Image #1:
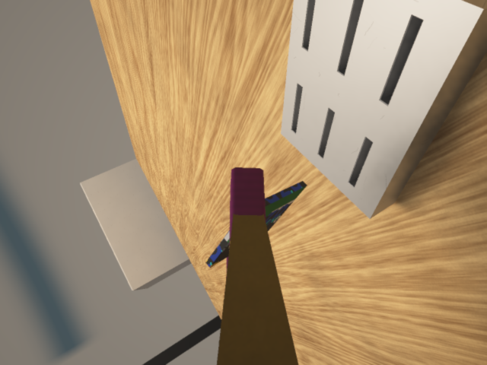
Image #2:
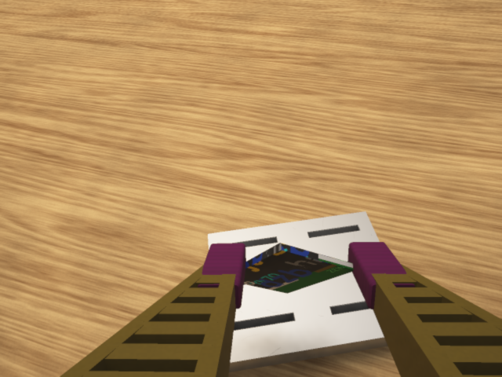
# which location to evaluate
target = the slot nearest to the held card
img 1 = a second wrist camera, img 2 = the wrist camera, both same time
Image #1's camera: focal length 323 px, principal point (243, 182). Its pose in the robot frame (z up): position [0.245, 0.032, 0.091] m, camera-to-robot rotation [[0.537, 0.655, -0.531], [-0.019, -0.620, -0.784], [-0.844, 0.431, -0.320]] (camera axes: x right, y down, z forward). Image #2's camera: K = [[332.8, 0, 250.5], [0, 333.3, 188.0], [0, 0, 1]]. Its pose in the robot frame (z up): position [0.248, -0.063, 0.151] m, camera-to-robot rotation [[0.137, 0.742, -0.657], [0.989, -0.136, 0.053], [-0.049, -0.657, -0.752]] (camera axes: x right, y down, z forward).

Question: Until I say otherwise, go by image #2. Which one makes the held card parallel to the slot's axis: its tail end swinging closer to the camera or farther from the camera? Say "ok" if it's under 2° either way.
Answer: Farther

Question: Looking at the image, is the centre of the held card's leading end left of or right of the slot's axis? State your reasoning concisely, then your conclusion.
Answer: Leading end at (256, 283), slot at (263, 321)
Gap along the axis ≈ 33.7 mm
Pushed straight in, it lands at (259, 320)
Its miss has a component of 3.9 px left
Scale that way ≈ 2.47 px/mm
Offset = 3.9 / 2.47 = 1.6 mm
Answer: Left

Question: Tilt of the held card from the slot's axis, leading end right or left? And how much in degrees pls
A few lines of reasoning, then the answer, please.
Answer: Leading end at (256, 283)
30 mm back along its center line: (314, 259)
If it were straight, that would be at (252, 233)
The difference has a component of 59.8 px right
At about 3.82 px/mm, that's 59.8 / 3.82 = 15.7 mm
Its tail end leans asin(15.7 / 30) = 32° that way, so its leading end points left
Answer: Left, 32°

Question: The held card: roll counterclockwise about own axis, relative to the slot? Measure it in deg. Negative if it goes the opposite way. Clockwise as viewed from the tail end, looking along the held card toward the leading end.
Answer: -9
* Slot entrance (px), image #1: (359, 164)
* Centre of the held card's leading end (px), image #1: (284, 207)
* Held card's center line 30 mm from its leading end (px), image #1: (231, 237)
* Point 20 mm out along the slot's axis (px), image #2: (262, 301)
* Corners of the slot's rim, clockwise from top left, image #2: (232, 322), (293, 312), (294, 320), (233, 330)
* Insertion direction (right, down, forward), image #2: [0.05, 0.66, 0.75]
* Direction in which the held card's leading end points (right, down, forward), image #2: [-0.49, 0.43, 0.76]
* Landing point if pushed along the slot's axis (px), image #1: (357, 166)

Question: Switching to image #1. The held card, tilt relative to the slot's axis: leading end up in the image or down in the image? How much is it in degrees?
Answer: 0°
